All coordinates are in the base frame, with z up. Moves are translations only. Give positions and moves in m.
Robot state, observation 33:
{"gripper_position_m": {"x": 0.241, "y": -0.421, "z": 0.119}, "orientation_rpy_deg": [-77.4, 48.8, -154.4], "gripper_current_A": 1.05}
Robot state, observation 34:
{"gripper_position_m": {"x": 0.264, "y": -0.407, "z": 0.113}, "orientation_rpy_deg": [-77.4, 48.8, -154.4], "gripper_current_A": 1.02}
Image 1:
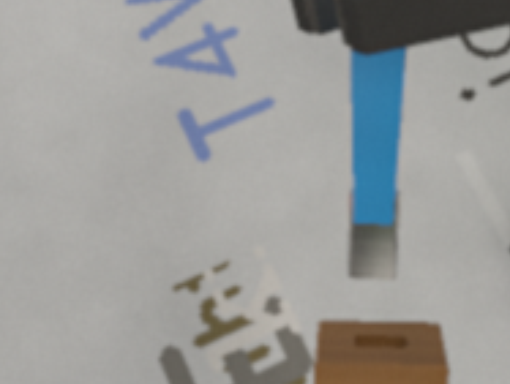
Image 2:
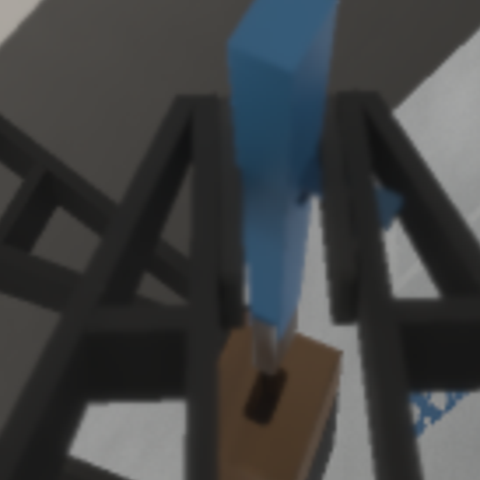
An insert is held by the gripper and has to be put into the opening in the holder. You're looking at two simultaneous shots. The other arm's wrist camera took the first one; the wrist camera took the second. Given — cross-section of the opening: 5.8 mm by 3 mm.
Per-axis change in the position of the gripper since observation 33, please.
{"x": 0.023, "y": 0.014, "z": -0.006}
